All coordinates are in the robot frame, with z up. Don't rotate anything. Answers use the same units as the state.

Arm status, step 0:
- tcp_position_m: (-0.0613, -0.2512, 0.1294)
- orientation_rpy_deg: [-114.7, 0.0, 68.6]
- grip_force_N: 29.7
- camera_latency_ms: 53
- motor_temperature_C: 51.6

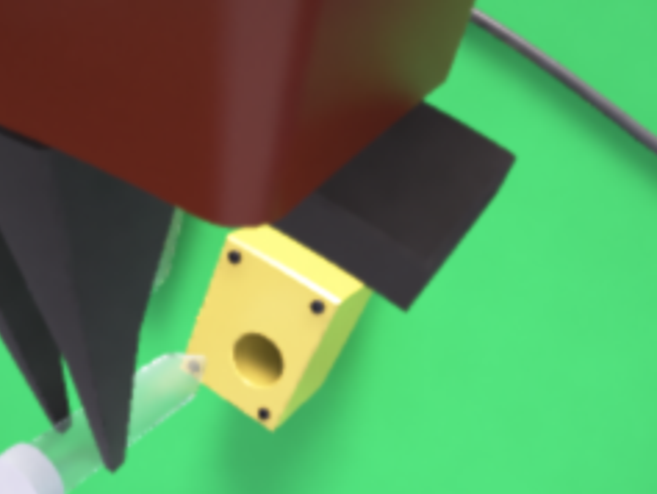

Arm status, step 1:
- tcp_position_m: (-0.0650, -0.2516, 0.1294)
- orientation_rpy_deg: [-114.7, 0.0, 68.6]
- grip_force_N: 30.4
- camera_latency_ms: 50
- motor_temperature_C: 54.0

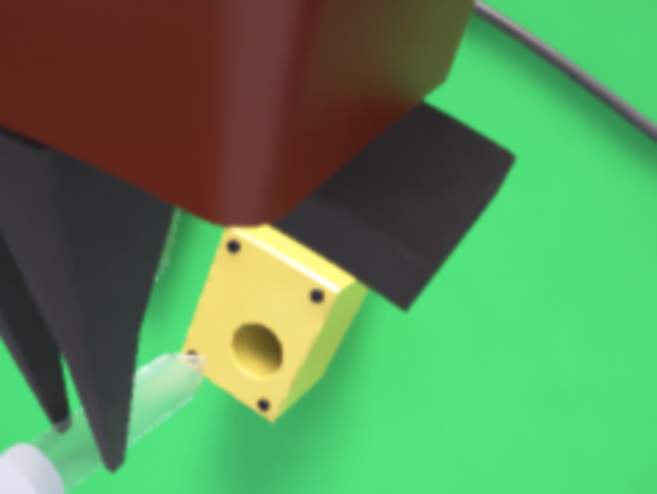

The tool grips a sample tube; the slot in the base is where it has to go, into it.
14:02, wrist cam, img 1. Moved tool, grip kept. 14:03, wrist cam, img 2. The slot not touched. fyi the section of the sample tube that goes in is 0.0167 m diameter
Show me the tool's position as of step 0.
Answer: (-0.0613, -0.2512, 0.1294)

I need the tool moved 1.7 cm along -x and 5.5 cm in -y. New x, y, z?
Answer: (-0.0820, -0.3066, 0.1294)

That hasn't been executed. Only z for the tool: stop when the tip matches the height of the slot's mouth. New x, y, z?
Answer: (-0.0650, -0.2516, 0.1145)

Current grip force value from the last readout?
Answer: 30.4 N
